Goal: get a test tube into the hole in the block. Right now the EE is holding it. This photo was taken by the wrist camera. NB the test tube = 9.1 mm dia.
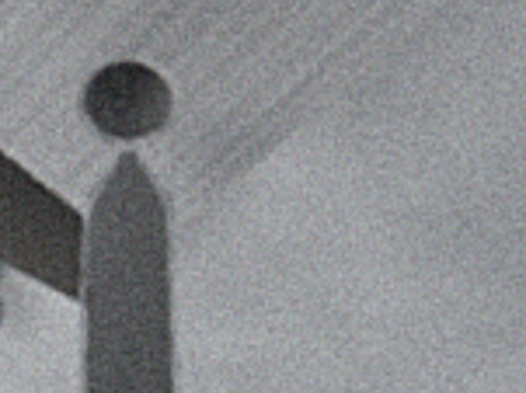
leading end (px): (128, 156)
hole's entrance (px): (128, 104)
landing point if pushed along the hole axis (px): (128, 104)
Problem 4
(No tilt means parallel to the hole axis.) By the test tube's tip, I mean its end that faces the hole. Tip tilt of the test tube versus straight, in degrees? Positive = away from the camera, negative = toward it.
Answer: -8.3°
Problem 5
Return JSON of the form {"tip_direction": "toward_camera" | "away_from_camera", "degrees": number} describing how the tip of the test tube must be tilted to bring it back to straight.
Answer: {"tip_direction": "away_from_camera", "degrees": 8.3}
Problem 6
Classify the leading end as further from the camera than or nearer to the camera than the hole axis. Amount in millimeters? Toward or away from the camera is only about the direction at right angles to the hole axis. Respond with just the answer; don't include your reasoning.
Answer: 0.1 mm nearer
